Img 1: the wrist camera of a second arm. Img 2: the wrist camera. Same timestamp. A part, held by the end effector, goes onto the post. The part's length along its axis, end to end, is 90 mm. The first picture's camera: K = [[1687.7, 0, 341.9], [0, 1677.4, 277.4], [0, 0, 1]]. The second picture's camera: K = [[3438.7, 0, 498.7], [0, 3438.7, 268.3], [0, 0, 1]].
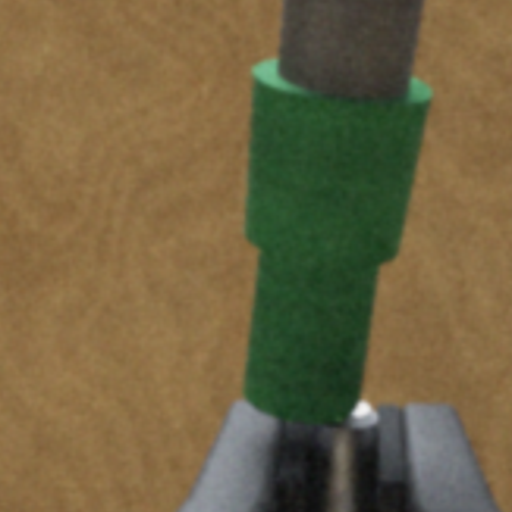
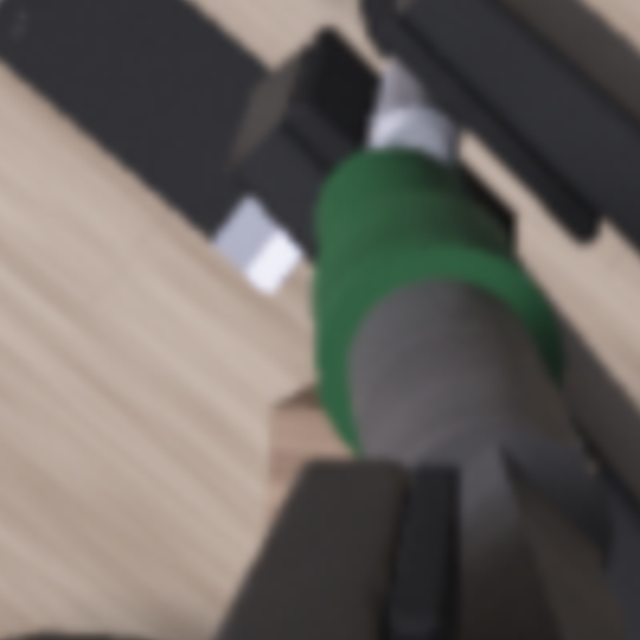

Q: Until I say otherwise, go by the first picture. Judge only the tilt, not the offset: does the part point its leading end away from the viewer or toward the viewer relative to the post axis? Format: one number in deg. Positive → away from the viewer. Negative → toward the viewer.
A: 6

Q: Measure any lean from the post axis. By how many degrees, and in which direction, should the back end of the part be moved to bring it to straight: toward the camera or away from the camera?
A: 6°, away from the camera

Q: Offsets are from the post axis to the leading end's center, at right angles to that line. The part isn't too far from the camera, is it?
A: No, it isn't.

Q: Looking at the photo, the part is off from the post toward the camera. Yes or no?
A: Yes

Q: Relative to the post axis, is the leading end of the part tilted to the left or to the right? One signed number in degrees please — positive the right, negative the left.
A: -6

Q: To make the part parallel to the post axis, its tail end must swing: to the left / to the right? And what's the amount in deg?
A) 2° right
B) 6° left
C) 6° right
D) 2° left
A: B
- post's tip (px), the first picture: [343, 408]
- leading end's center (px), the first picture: [300, 399]
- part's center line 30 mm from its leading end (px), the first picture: [344, 70]
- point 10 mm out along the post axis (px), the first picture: [345, 300]
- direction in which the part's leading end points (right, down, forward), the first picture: [-0.13, 0.93, 0.34]
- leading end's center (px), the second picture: [393, 218]
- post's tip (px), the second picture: [414, 154]
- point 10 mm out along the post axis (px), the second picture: [406, 199]
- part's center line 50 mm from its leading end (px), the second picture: [483, 499]
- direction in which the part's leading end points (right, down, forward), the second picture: [-0.12, -0.31, 0.94]
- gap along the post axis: 1.4 mm
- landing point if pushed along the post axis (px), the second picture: [394, 212]
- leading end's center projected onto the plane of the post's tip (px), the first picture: [300, 414]
